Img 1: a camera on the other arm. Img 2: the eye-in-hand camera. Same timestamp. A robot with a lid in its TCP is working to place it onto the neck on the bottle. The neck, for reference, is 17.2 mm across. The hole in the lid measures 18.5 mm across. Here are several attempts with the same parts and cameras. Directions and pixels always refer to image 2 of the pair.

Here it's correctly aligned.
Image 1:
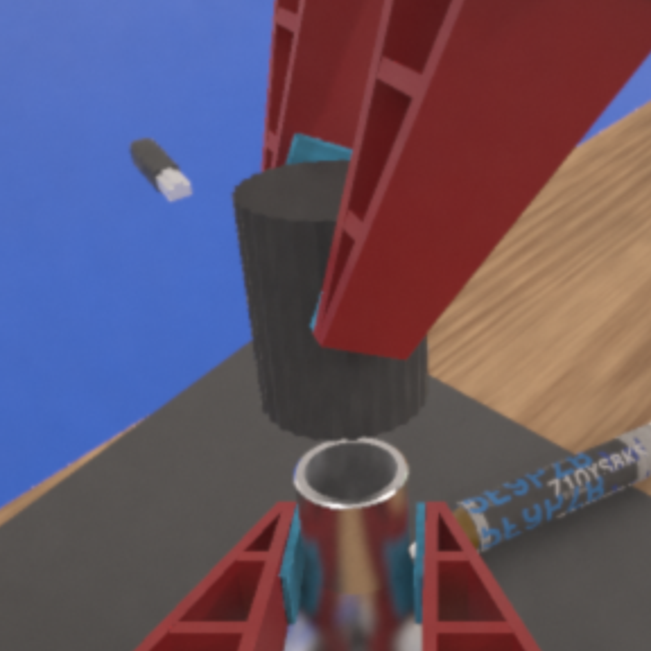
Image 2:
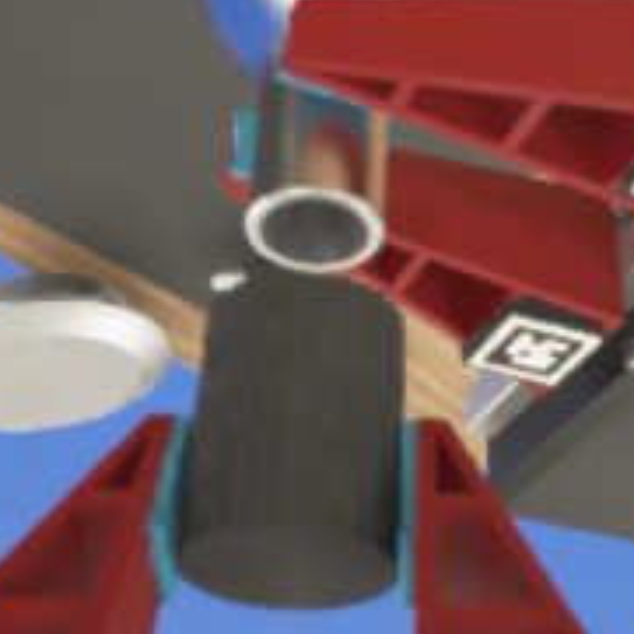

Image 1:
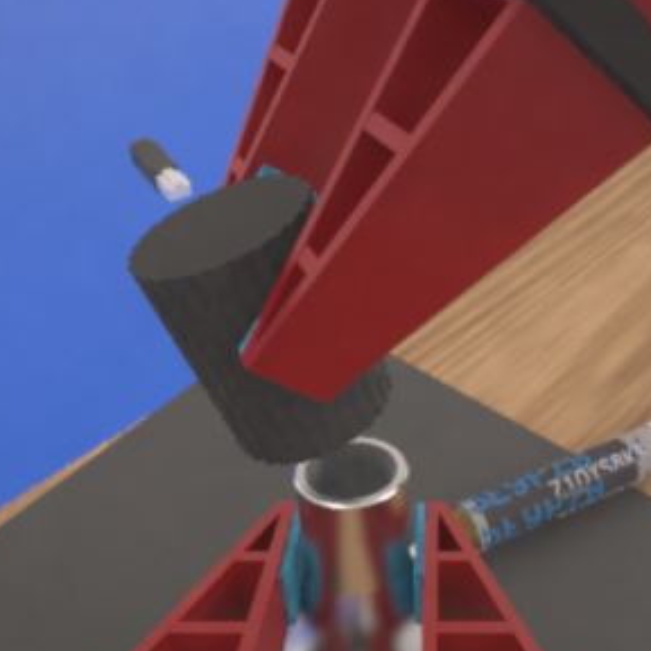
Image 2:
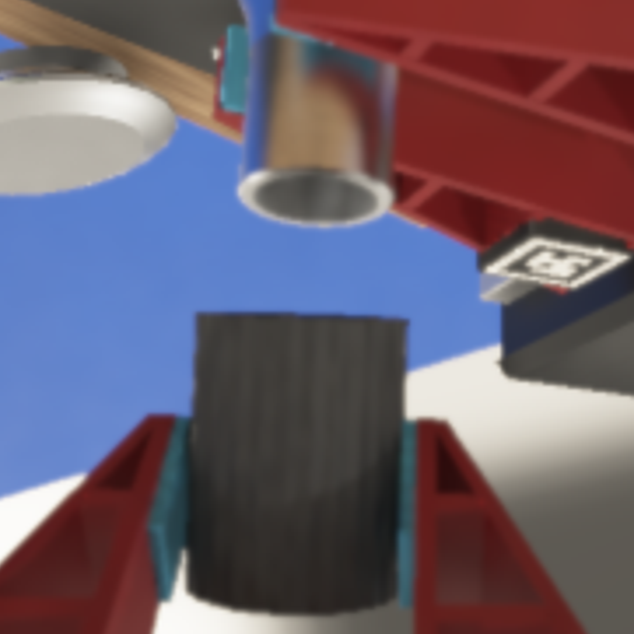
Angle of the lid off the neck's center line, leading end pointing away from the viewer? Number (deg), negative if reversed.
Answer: -18

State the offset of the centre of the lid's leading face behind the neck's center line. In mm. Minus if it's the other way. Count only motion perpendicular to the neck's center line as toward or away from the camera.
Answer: +4.4

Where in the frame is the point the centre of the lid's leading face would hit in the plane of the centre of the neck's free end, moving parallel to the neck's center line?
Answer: [308, 214]

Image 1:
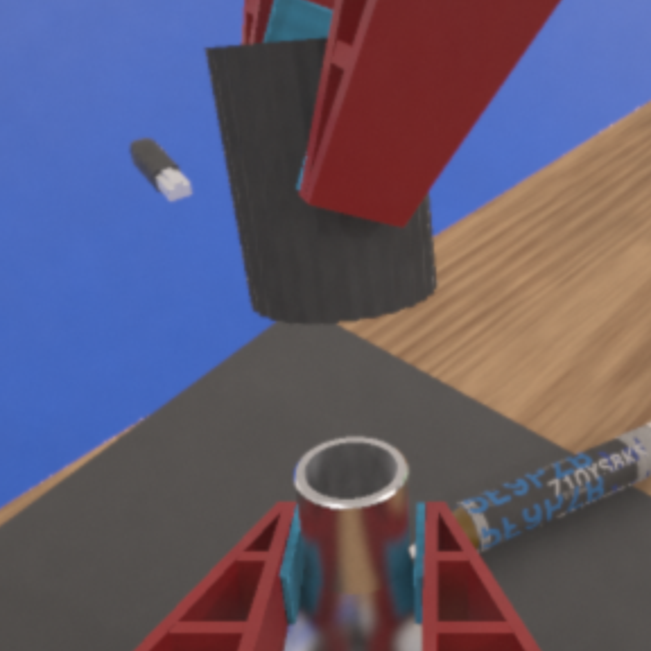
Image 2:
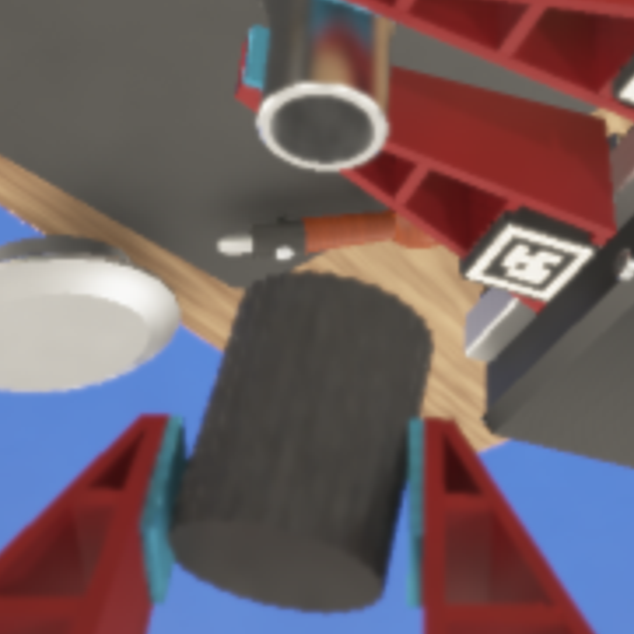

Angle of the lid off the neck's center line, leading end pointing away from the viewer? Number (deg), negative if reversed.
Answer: -2

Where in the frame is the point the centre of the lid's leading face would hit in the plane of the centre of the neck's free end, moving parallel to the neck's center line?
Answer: [350, 131]

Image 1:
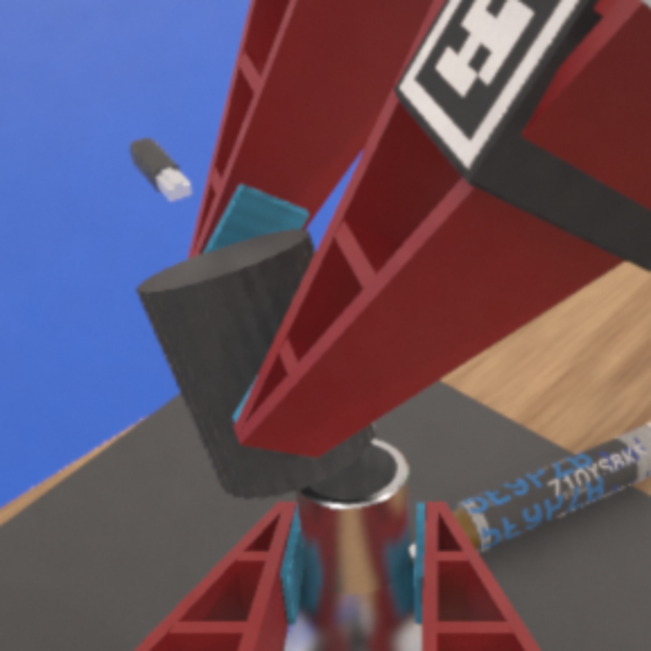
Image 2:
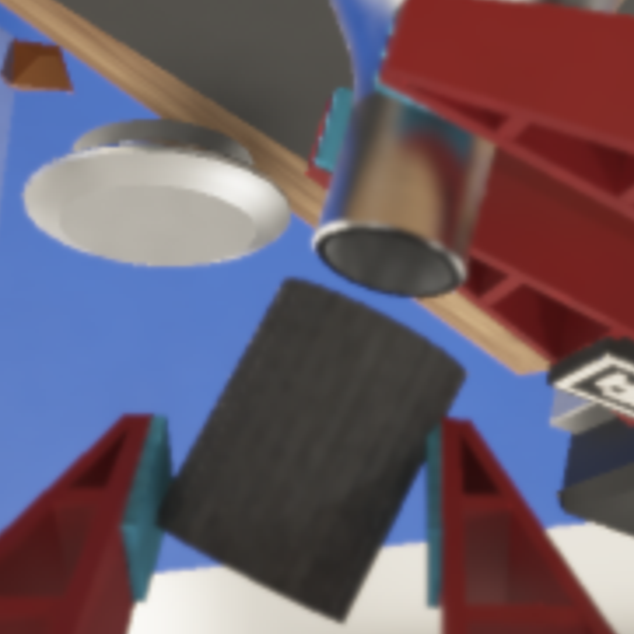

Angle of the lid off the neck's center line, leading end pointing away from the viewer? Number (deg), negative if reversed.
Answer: -13

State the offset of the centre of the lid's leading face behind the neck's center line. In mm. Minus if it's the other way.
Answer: +7.4

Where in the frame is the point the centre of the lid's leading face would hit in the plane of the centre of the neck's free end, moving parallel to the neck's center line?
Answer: [384, 291]
